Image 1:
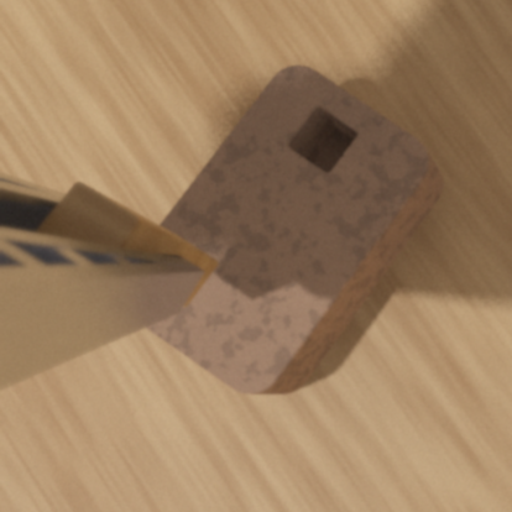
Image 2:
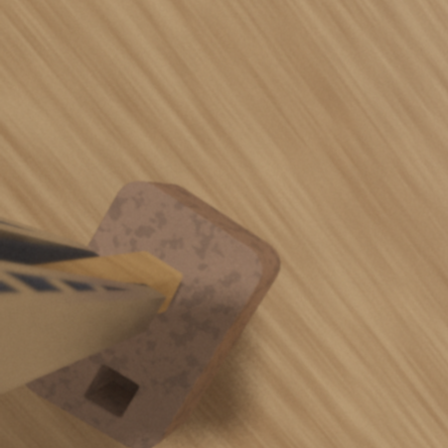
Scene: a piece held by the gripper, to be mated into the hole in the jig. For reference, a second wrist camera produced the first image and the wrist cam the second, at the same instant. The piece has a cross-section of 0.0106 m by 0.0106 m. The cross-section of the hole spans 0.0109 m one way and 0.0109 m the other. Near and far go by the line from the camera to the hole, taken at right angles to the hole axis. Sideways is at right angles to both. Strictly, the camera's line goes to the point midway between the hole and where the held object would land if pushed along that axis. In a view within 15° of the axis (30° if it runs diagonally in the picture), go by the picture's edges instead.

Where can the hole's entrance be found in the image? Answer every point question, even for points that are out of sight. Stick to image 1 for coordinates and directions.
[322, 139]

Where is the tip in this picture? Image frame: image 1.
[178, 270]

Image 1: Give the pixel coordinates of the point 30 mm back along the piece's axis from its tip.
[93, 232]

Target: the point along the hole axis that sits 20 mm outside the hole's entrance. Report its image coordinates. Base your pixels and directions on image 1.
[284, 101]

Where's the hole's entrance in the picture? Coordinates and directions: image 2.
[110, 391]

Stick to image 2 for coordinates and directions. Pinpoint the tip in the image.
[154, 281]

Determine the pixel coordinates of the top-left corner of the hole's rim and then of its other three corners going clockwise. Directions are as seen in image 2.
[101, 363], [139, 386], [119, 419], [81, 397]

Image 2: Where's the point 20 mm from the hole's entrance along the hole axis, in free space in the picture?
[60, 417]

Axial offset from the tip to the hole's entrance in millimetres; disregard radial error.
13.6 mm

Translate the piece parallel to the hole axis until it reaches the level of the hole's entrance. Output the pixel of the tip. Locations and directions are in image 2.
[181, 275]

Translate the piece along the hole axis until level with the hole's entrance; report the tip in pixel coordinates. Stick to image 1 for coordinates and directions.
[214, 281]

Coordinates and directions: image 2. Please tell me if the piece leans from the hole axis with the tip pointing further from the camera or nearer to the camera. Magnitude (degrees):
nearer, 7 degrees

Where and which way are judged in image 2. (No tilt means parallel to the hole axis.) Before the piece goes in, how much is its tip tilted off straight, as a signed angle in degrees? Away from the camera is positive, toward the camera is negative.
-7°

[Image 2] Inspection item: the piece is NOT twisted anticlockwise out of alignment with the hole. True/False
False

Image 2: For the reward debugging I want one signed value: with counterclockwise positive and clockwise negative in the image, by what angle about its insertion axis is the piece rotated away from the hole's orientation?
2°

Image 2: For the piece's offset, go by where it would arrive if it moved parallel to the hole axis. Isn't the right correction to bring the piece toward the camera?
No

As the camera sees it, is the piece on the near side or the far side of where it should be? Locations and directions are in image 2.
the near side

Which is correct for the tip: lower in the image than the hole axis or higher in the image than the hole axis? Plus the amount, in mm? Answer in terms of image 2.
higher, 20.6 mm

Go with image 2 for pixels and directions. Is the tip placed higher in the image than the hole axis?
yes

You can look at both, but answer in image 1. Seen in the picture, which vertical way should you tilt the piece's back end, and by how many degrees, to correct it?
Down, 4°

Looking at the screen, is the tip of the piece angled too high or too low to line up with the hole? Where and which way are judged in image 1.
Too low
